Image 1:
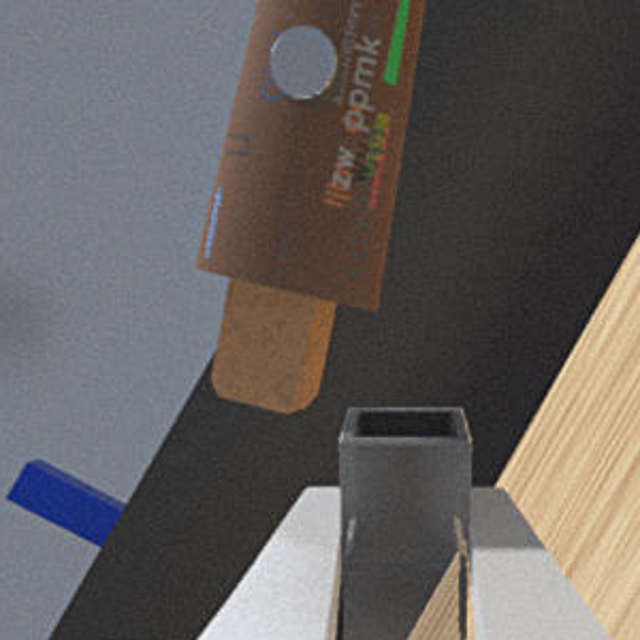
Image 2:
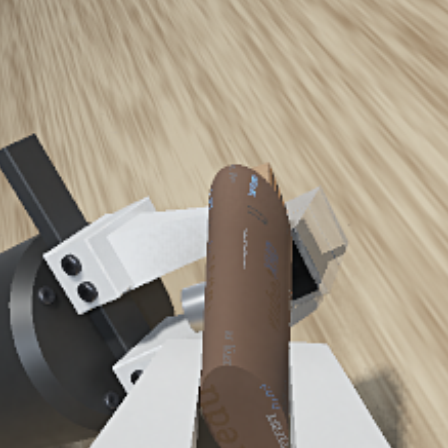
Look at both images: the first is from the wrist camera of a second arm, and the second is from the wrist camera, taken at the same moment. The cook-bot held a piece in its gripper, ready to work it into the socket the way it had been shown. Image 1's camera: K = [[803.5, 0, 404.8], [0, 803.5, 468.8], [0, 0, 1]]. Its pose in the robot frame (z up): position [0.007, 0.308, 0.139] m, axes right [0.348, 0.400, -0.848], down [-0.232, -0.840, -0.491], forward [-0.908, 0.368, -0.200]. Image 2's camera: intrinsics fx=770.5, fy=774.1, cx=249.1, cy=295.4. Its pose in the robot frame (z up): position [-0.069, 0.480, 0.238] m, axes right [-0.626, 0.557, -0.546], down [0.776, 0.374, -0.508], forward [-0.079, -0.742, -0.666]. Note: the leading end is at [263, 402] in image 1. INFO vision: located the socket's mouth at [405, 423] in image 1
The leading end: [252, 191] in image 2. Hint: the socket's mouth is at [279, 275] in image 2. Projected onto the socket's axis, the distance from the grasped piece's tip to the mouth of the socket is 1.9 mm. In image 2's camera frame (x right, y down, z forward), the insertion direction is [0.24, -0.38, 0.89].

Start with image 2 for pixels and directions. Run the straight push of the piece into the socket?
No. Tilt the piece's back end 13 deg left and 8 deg up in the image, pivoting on its leading end. Turn it 9 deg counterclockwise, as seen from its back end. Move the piece 6 mm right and 19 mm down in the image. Then guide it straight in.
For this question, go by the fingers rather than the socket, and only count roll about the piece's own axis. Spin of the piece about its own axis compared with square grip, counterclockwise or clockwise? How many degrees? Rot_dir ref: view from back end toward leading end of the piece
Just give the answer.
22 deg counterclockwise
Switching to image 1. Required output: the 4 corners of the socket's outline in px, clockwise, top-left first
[360, 410], [450, 410], [455, 436], [354, 436]
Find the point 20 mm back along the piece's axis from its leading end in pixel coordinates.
[291, 258]
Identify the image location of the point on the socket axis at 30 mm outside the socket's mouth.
[405, 189]
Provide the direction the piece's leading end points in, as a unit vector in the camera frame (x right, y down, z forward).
[-0.23, 0.95, 0.20]
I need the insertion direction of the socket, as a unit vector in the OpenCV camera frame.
[0.00, 0.94, 0.33]
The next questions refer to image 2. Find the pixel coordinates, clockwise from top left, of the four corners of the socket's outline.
[241, 261], [291, 239], [317, 289], [268, 310]
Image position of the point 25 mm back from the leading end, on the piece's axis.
[250, 245]
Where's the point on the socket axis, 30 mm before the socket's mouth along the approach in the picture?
[247, 332]
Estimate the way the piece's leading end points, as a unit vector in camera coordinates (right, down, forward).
[0.02, -0.52, 0.86]
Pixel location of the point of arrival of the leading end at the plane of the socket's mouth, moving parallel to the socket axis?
[254, 189]
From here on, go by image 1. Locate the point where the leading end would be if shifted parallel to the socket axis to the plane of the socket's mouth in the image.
[264, 414]
